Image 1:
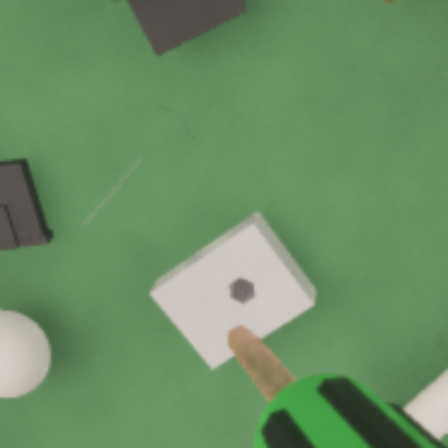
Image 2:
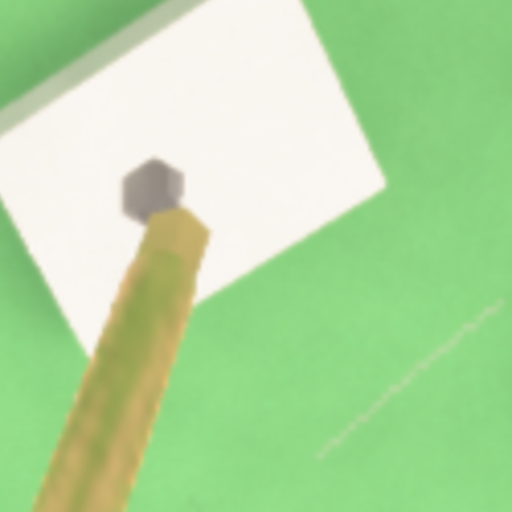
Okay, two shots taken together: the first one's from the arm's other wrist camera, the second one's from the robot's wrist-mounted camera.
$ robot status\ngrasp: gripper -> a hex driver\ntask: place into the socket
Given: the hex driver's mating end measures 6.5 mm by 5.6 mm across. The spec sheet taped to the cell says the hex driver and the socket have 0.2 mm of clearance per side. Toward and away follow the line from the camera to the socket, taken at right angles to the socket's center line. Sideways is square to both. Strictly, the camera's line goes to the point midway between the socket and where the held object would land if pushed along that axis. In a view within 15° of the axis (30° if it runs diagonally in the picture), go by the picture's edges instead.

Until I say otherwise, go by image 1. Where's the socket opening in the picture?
(242, 290)

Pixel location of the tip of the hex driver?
(239, 338)

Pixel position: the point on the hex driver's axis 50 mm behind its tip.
(285, 394)

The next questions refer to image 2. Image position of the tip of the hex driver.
(176, 238)

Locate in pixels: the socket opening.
(152, 193)

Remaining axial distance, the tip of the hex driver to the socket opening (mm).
25.6 mm

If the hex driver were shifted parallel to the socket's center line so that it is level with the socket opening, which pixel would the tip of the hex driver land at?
(126, 177)

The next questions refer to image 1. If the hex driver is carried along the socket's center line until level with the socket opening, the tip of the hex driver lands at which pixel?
(253, 296)

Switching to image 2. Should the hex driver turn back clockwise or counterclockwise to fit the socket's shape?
counterclockwise

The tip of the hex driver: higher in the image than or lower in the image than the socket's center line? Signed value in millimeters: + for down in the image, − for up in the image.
-1.5

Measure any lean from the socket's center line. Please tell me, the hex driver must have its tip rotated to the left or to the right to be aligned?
To the left.

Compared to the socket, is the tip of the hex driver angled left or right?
Right.

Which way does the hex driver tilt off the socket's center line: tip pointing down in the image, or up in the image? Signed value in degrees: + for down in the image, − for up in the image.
-11
